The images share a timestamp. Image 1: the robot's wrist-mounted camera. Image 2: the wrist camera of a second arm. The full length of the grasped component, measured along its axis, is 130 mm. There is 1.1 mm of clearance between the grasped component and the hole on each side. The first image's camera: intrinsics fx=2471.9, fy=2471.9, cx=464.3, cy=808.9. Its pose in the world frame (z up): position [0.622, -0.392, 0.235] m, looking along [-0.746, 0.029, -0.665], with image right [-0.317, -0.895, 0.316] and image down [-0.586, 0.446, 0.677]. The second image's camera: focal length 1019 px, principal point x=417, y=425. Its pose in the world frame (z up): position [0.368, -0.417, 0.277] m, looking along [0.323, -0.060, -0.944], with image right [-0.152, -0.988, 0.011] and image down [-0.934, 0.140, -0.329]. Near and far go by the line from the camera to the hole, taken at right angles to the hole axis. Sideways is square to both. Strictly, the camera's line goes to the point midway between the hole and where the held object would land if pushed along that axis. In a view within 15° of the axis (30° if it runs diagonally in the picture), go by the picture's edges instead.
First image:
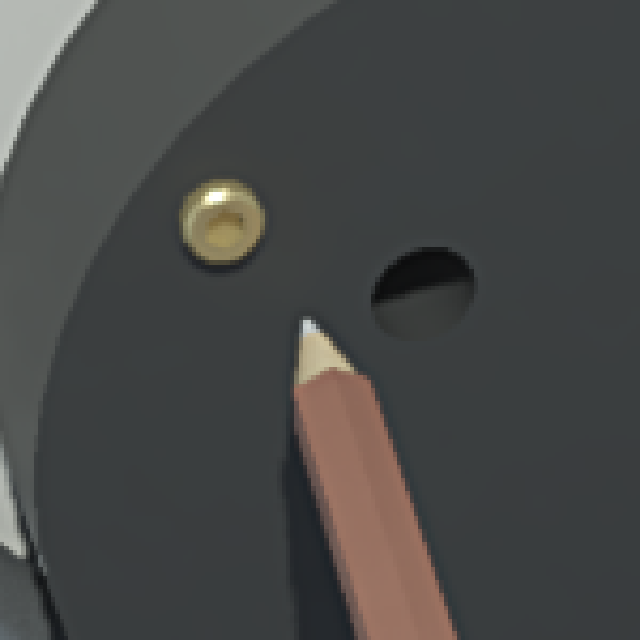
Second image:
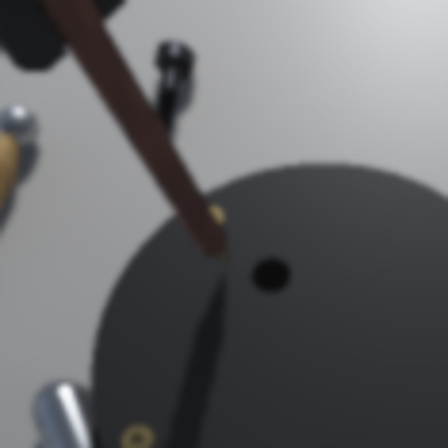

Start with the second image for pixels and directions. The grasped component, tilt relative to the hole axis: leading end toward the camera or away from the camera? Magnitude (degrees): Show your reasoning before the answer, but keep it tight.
If it were straight, the grasped component would be seen about 30° from end-on
It's seen about 30° from end-on
Its rear end leans 30 - 30 = 0°
Final answer: 0 degrees
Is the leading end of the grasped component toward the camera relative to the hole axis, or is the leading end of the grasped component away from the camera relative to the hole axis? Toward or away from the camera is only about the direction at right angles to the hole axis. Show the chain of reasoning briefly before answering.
The second image: leading end at x=225, y=263, hole at x=271, y=275
The first image: leading end at x=307, y=323, hole at x=423, y=294
Let g be the gap along the axis, d the offset away from the second image's camera, and s the offset to the right in the second image
s ≈ -9.6 mm
In the second image it looks 5.3 mm out along the axis: 0.48 g + 0.88 d + 0.04 s = 5.3
In the first image it looks -3.0 mm out along the axis: 0.61 g - 0.79 d - 0.07 s = -3.0
Solving: g = 1.4 mm, d = 5.7 mm
Final answer: Away
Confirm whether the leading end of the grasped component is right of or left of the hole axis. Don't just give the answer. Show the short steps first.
Leading end at x=225, y=263, hole at x=271, y=275
Gap along the axis ≈ 1.4 mm
Pushed straight in, it lands at x=226, y=266
Its miss has a component of 40.2 px left
Scale that way ≈ 4.2 px/mm
Offset = 40.2 / 4.2 = 9.6 mm
Final answer: Left
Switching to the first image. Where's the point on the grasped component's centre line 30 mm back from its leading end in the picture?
x=379, y=554
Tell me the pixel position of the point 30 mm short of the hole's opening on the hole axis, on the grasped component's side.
x=537, y=495
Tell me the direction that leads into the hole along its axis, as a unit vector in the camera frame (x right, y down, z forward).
[-0.32, -0.68, 0.67]
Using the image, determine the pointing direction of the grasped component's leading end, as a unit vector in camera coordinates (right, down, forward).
[-0.23, -0.74, 0.63]
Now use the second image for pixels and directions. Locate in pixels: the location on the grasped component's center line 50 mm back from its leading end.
x=156, y=150
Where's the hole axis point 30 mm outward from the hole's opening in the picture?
x=253, y=209
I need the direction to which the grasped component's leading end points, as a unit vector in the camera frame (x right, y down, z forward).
[0.08, 0.28, 0.96]
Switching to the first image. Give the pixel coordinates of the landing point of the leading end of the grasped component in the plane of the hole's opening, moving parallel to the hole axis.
x=302, y=314
